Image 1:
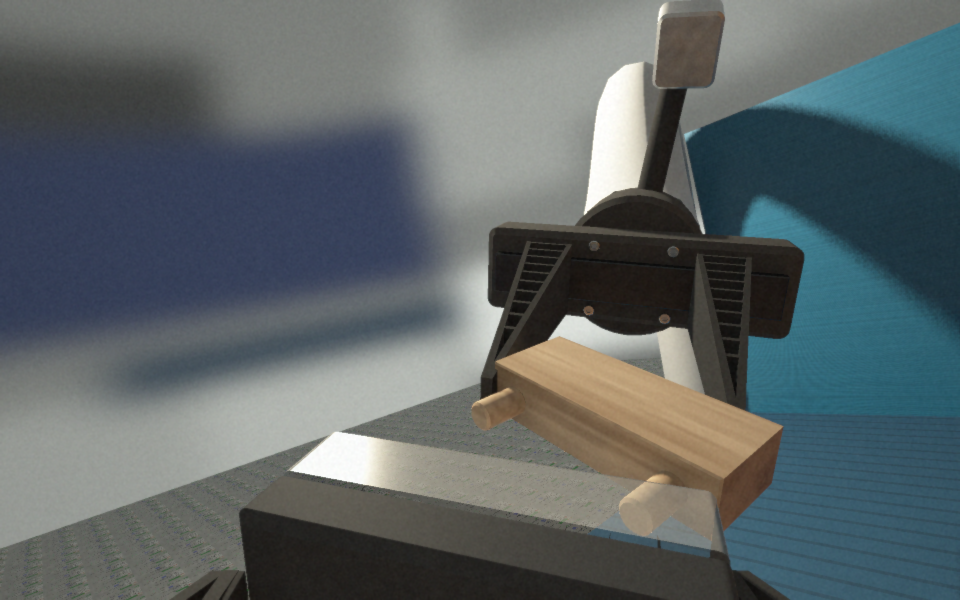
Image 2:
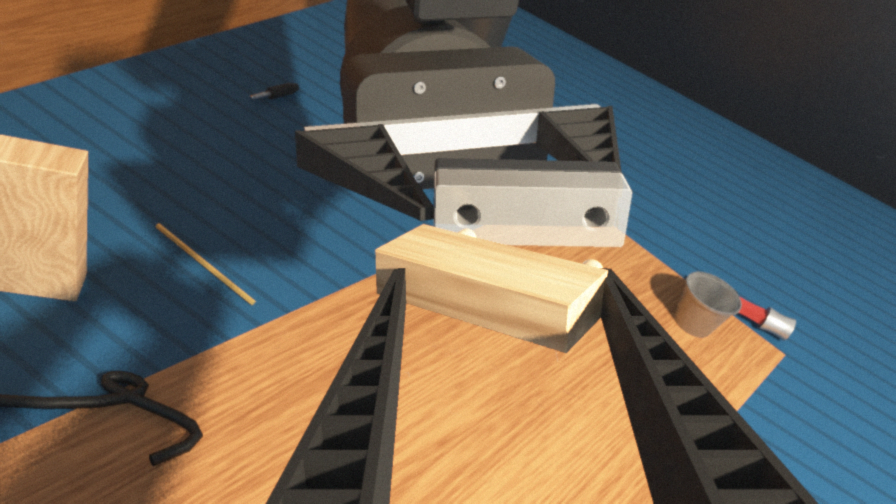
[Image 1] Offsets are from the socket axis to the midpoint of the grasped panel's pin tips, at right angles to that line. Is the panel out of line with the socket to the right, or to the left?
right
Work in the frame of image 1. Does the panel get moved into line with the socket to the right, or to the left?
left
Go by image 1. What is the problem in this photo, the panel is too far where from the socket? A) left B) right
B
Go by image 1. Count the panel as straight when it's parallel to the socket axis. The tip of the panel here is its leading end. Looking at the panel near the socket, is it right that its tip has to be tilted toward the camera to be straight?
Yes
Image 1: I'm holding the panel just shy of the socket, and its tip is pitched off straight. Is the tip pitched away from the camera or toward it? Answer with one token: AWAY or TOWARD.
AWAY
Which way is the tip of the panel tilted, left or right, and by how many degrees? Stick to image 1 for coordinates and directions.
Left, 31 degrees
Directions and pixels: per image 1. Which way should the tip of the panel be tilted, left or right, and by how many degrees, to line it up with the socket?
Right, 31 degrees
